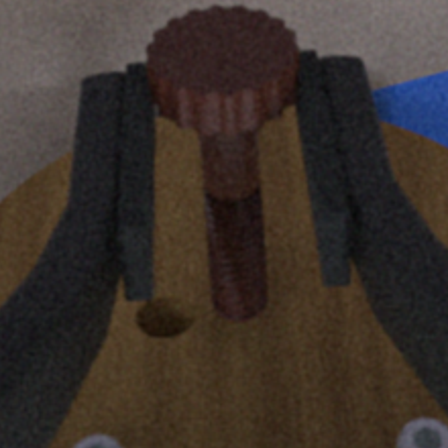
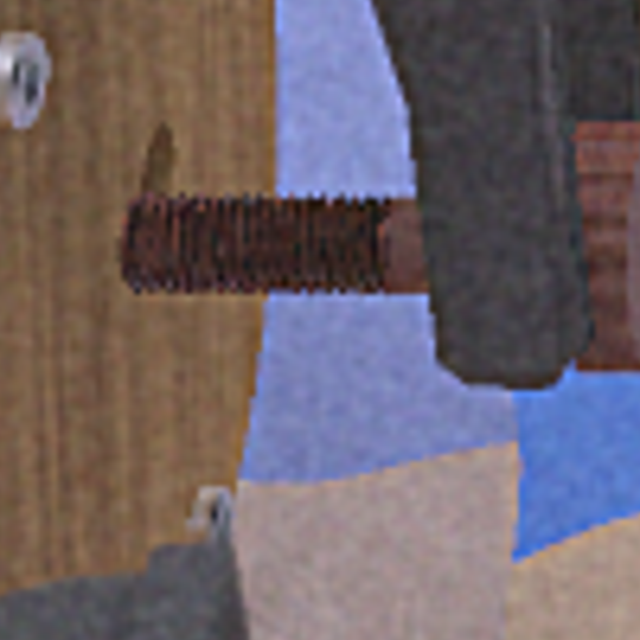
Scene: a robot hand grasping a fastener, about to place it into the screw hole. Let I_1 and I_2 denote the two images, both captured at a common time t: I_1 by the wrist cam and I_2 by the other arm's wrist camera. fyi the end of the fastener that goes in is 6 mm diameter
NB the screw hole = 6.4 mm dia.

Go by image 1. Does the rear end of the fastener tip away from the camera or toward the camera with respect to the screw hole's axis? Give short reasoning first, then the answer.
Leading end at [240, 301]
30 mm back along its center line: [222, 60]
If it were straight, that would be at [224, 43]
The difference has a component of 15.1 px toward the camera
At about 5.4 px/mm, that's 15.1 / 5.4 = 2.8 mm
Its rear end leans asin(2.8 / 30) = 5° that way, so its leading end points away from the camera
Answer: toward
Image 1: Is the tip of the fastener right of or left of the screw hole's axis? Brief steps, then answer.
Leading end at [240, 301], screw hole at [165, 315]
Gap along the axis ≈ 1.3 mm
Pushed straight in, it lands at [240, 311]
Its miss has a component of 75.6 px right
Scale that way ≈ 9.61 px/mm
Offset = 75.6 / 9.61 = 7.9 mm
Answer: right
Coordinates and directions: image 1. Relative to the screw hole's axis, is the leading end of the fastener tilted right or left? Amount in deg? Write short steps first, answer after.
Leading end at [240, 301]
30 mm back along its center line: [222, 60]
If it were straight, that would be at [224, 43]
The difference has a component of 3.5 px left
At about 10.5 px/mm, that's 3.5 / 10.5 = 0.3 mm
Its rear end leans asin(0.3 / 30) = 1° that way, so its leading end points right
Answer: right, 1°
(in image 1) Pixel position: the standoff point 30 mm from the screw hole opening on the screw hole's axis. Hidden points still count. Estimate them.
[143, 59]
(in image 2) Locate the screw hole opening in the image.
[158, 177]
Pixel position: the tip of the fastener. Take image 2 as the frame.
[135, 243]
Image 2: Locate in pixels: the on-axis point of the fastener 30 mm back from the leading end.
[630, 246]
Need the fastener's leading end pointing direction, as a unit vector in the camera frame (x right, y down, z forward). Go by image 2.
[-0.99, 0.02, 0.14]
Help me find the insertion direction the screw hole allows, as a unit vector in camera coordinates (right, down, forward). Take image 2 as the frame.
[-0.99, -0.07, 0.12]
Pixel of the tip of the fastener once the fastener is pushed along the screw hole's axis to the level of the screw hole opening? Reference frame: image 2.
[114, 241]
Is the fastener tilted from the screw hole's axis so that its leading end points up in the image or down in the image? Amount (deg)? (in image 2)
down, 5°
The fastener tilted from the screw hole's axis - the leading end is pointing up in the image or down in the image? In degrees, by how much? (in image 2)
down, 5°
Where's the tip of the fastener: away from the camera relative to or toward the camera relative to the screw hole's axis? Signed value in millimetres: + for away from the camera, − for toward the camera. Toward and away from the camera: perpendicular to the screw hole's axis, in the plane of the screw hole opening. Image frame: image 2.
-6.8
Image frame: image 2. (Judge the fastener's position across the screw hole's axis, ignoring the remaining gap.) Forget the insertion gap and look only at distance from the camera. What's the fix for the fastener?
Move it away from the camera.
